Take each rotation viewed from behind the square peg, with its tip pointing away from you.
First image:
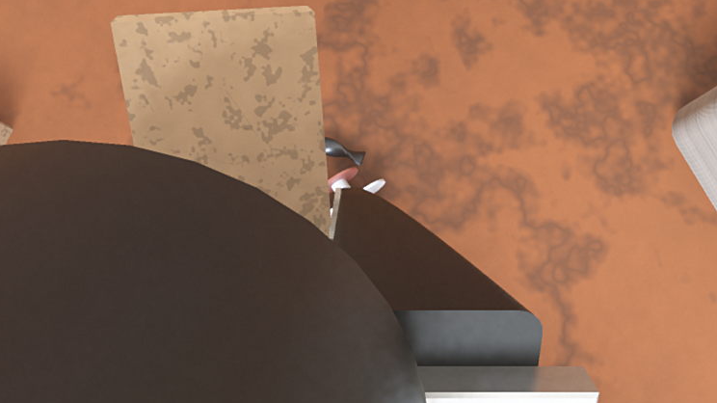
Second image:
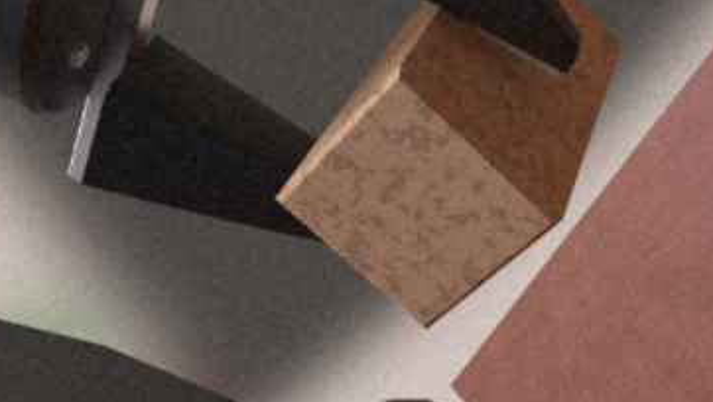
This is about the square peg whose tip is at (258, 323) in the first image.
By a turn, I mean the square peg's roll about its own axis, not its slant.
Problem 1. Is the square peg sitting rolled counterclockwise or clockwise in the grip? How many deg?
14° counterclockwise
